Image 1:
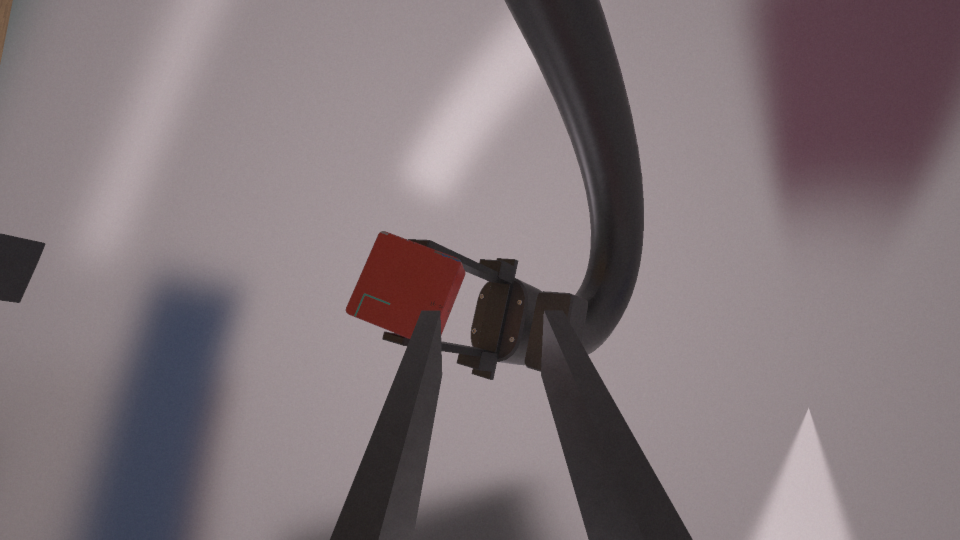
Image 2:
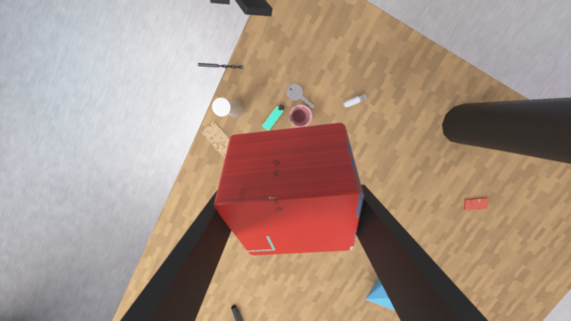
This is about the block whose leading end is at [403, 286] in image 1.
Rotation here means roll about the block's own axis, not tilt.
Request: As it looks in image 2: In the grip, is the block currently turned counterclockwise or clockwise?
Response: Counterclockwise
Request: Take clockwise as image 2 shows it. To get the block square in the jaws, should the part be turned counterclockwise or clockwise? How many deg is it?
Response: Clockwise, 8°
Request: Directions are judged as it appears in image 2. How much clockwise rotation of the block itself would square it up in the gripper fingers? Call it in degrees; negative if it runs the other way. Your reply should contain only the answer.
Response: 8
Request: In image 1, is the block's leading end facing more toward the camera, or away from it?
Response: Toward
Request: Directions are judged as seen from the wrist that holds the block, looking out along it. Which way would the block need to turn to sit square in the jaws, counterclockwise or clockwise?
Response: Clockwise
